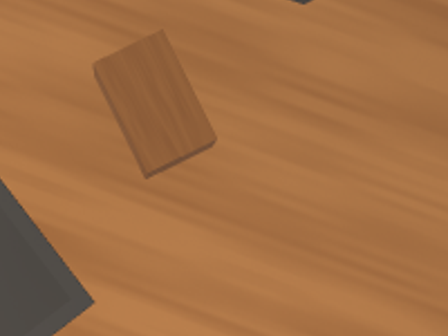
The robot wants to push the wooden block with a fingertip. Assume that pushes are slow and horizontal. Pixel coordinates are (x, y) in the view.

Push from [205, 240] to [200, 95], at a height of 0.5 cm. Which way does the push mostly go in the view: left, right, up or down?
up

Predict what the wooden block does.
It slides, and turns counterclockwise by about 45° (seen from above).
